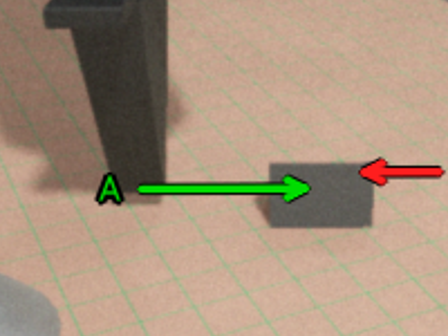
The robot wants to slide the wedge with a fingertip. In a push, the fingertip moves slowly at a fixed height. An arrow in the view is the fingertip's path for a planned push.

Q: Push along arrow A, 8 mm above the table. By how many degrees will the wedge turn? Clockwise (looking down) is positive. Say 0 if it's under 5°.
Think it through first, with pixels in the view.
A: The push goes from (141, 189) to (304, 188).
In the view, it goes mostly right.
The center of mass is at (321, 187).
The push's line passes through the center of mass.
Pushing right, through the center of mass, slides it with almost no turn.
Answer: 0
